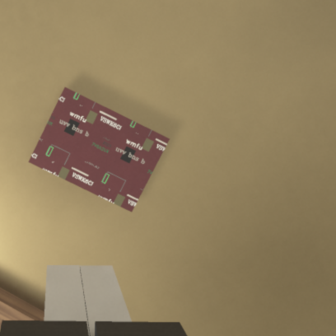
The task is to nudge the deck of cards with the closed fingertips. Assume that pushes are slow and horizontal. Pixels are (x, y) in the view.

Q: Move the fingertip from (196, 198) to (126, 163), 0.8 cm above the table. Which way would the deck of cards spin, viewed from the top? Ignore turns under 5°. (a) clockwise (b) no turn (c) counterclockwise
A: b

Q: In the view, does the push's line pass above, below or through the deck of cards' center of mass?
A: Through it

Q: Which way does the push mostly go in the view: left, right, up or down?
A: left
